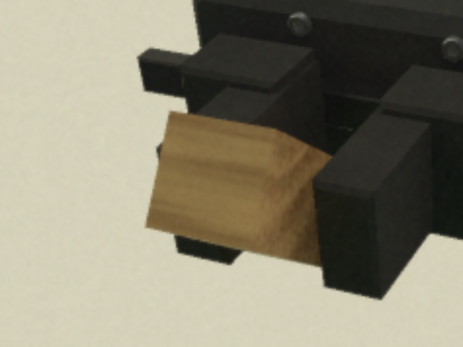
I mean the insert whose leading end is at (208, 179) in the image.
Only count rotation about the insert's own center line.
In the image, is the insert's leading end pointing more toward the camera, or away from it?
Toward
